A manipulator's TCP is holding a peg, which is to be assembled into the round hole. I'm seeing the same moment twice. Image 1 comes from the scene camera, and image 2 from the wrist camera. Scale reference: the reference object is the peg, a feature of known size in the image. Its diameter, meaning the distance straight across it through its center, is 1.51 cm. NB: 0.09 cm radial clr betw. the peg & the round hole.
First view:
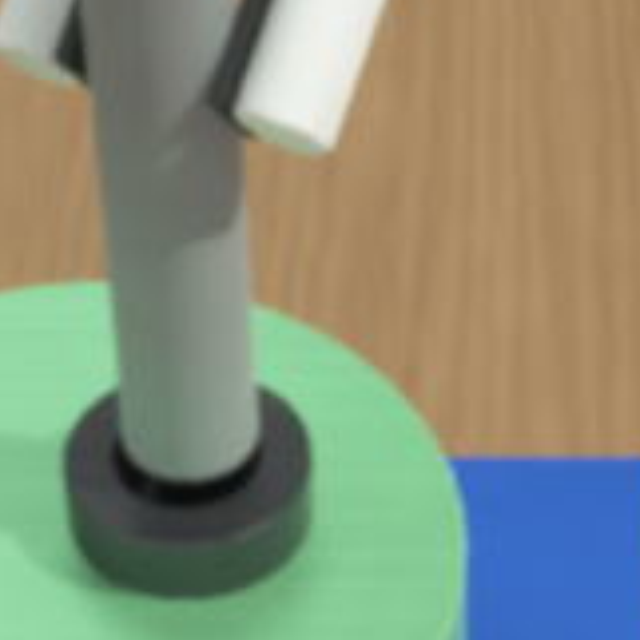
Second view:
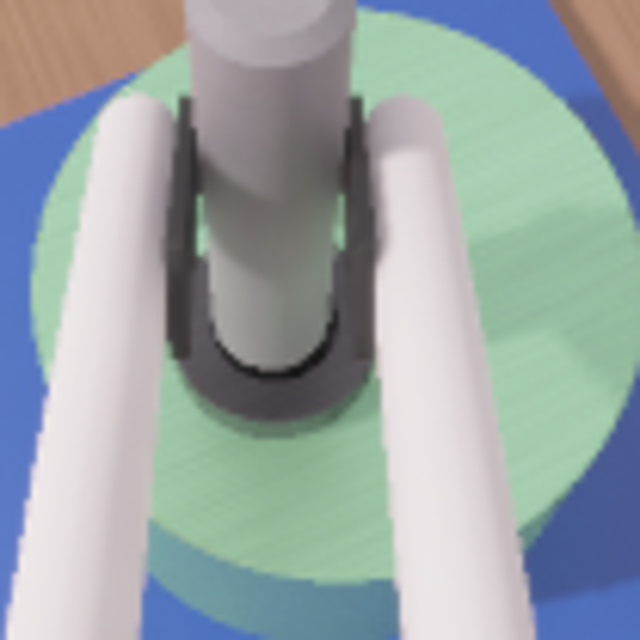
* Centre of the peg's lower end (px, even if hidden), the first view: x=191, y=442
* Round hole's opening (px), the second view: x=274, y=321
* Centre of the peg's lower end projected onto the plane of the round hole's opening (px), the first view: x=191, y=453
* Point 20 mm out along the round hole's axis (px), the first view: x=177, y=323
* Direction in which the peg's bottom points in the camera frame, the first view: [0.05, 0.75, 0.66]
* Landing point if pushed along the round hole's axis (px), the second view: x=270, y=323
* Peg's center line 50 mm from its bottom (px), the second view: x=270, y=166
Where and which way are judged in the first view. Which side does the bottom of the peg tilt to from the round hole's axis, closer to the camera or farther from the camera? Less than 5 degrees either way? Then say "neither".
neither
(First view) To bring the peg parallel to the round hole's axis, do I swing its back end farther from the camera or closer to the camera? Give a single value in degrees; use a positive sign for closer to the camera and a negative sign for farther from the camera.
0
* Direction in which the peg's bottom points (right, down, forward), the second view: [0.00, 0.40, 0.92]
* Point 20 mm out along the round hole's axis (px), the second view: x=275, y=269
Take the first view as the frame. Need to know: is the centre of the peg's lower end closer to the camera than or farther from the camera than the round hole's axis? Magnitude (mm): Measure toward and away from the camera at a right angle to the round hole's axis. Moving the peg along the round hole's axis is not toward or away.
0.0 mm
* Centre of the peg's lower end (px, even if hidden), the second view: x=270, y=319
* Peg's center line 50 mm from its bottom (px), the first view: x=165, y=93
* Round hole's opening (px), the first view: x=186, y=453
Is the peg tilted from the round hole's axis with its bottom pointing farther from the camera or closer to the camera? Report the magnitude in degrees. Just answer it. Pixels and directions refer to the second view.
0 degrees
